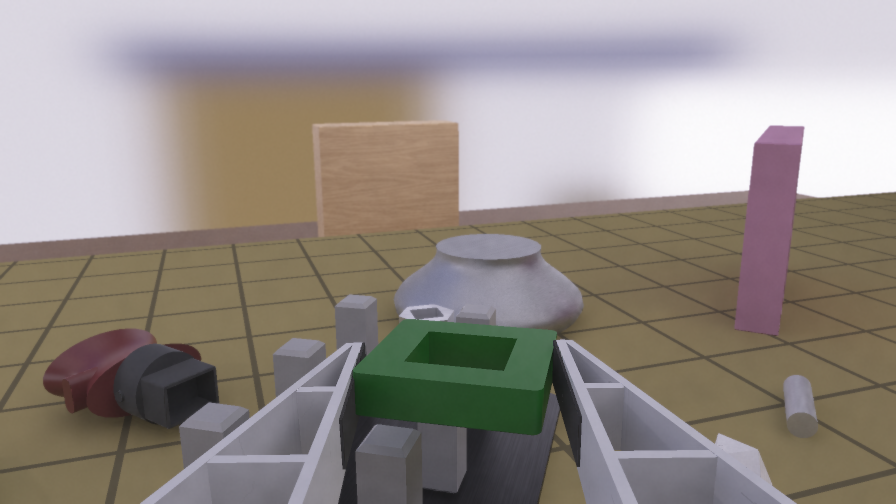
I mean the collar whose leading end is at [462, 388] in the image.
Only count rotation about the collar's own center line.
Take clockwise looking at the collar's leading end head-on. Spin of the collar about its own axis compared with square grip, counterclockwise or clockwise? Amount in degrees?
counterclockwise, 12.4°
